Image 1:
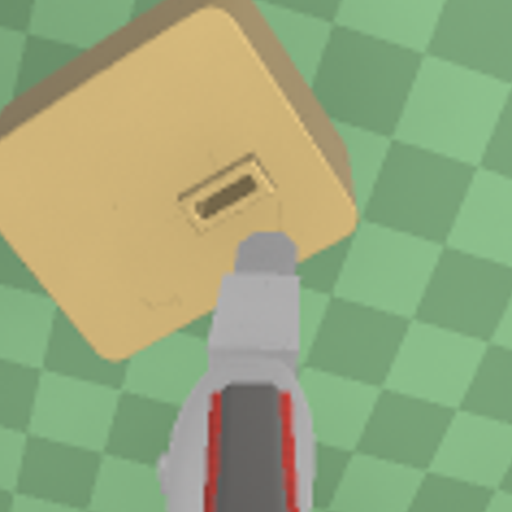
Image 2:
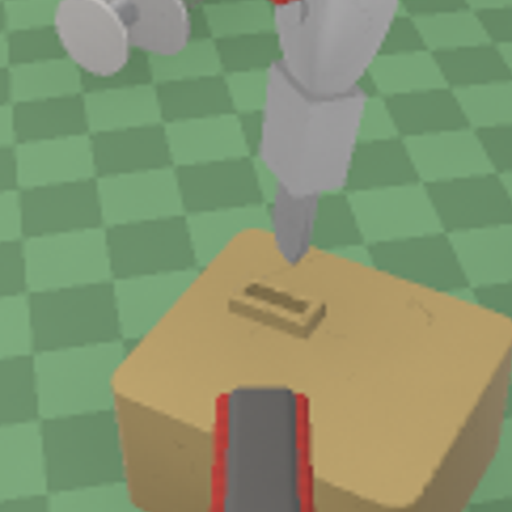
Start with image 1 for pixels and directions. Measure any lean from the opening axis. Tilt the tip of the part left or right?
Left
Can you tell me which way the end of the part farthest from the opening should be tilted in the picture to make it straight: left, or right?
Right
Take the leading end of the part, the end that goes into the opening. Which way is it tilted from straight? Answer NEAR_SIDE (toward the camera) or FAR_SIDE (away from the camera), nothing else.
NEAR_SIDE
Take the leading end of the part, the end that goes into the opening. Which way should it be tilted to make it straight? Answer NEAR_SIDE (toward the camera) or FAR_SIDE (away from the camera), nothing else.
FAR_SIDE
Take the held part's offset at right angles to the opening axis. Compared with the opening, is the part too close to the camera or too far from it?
Too far
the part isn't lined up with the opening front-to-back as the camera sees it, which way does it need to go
forward, toward the camera
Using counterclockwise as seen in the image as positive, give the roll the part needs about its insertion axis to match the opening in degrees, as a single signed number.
32
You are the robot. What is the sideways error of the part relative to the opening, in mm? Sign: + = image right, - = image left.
+7.7 mm
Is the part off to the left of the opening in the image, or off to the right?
It's off to the right.
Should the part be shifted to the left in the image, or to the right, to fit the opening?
It should be shifted to the left.
